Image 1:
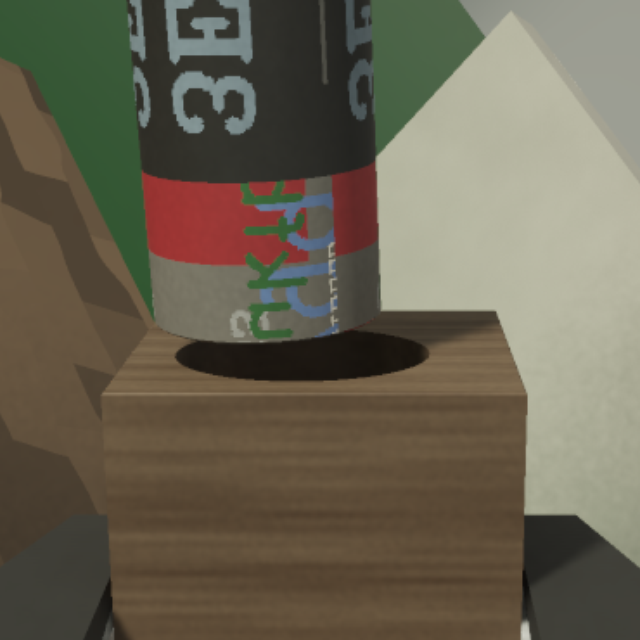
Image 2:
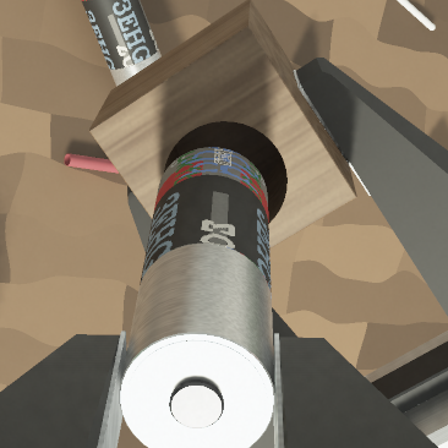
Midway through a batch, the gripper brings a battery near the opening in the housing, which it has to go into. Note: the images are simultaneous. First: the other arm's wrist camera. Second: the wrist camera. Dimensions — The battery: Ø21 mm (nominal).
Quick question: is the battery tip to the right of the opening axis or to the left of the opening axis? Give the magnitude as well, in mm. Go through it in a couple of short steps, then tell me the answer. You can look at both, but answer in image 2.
Tip at (212, 198), opening at (225, 182)
Gap along the axis ≈ 3.6 mm
Pushed straight in, it lands at (213, 192)
Its miss has a component of 10.6 px left
Scale that way ≈ 5.2 px/mm
Offset = 10.6 / 5.2 = 2.0 mm
So: Left, 2.0 mm

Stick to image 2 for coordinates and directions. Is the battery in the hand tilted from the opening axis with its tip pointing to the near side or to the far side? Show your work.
If it were straight, the battery would be seen about 19° from end-on
It's seen about 23° from end-on
Its back end leans 23 - 19 = 4° to the far side, so its tip points to the near side
So: Near side

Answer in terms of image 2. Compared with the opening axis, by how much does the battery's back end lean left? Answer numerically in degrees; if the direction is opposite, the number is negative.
-1

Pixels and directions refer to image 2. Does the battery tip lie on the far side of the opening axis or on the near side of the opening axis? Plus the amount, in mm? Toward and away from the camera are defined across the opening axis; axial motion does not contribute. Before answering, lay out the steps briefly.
Image 2: tip at (212, 198), opening at (225, 182)
Image 1: tip at (268, 316), opening at (302, 353)
Let g be the gap along the axis, d the offset away from image 2's camera, and s the offset to the right in image 2
s ≈ -2.0 mm
In image 2 it looks 3.3 mm out along the axis: 0.3 g + 0.95 d + 0.02 s = 3.3
In image 1 it looks 3.5 mm out along the axis: 0.98 g - 0.15 d - 0.14 s = 3.5
Solving: g = 3.6 mm, d = 2.4 mm
So: Far side, 2.4 mm

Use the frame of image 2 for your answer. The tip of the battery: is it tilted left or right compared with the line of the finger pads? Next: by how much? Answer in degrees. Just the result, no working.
0°
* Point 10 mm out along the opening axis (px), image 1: (301, 246)
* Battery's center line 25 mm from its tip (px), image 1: (251, 37)
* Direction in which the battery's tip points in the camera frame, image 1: [0.03, 0.93, 0.36]
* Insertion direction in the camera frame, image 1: [0.00, 0.96, 0.30]
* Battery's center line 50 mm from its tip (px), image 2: (202, 328)
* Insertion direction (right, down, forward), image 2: [0.03, -0.40, 0.91]
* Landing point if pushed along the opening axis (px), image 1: (269, 354)
